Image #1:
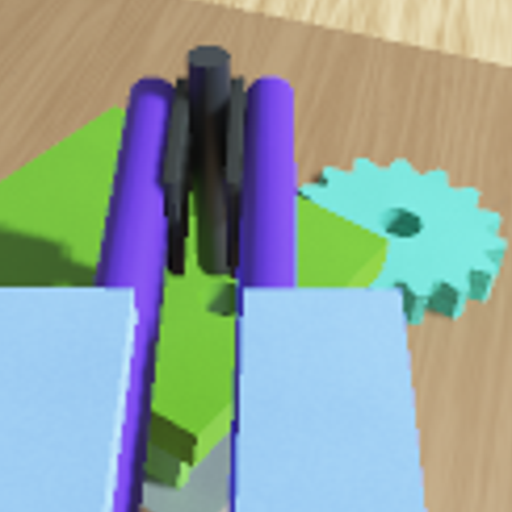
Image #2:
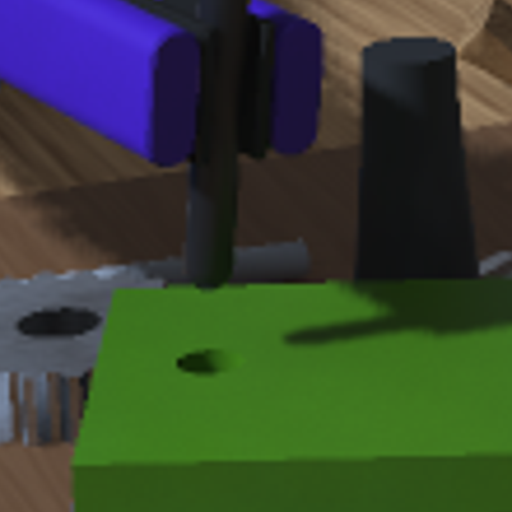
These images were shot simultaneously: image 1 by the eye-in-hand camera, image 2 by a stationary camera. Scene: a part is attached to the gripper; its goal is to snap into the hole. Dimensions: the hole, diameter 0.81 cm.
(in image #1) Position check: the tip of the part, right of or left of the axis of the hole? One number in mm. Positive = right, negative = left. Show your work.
Leading end at (216, 272), hole at (224, 298)
Gap along the axis ≈ 7.9 mm
Pushed straight in, it lands at (212, 309)
Its miss has a component of 10.3 px left
Scale that way ≈ 6.3 px/mm
Offset = 10.3 / 6.3 = 1.6 mm
Answer: -1.6

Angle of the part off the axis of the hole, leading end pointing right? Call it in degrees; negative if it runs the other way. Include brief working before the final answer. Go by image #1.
Leading end at (216, 272)
30 mm back along its center line: (210, 110)
If it were straight, that would be at (235, 113)
The difference has a component of 26.0 px left
At about 7.18 px/mm, that's 26.0 / 7.18 = 3.6 mm
Its top leans asin(3.6 / 30) = 7° that way, so its leading end points right
Answer: 7

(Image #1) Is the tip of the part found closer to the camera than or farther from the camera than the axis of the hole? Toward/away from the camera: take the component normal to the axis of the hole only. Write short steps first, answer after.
Image #1: leading end at (216, 272), hole at (224, 298)
Image #2: leading end at (207, 289), hole at (209, 362)
Let g be the gap along the axis, d the offset away from image #1's camera, and s the offset to the right in image #1
s ≈ -1.6 mm
In image #1 it looks 3.8 mm out along the axis: 0.73 g + 0.68 d = 3.8
In image #2 it looks 8.6 mm out along the axis: 0.93 g - 0.32 d - 0.15 s = 8.6
Solving: g = 8.0 mm, d = -3.0 mm
Answer: Closer

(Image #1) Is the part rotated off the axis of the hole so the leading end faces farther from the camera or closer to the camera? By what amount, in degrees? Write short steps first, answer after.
Leading end at (216, 272)
30 mm back along its center line: (210, 110)
If it were straight, that would be at (235, 113)
The difference has a component of 1.0 px farther from the camera
At about 4.0 px/mm, that's 1.0 / 4.0 = 0.2 mm
Its top leans asin(0.2 / 30) = 0° that way
Answer: 0 degrees
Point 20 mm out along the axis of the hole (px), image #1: (236, 201)
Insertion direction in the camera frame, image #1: [-0.12, 0.81, 0.57]
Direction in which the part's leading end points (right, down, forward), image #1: [0.00, 0.83, 0.56]
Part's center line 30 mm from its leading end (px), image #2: (222, 45)
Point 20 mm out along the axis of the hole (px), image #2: (200, 203)
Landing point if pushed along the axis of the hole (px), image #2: (210, 351)
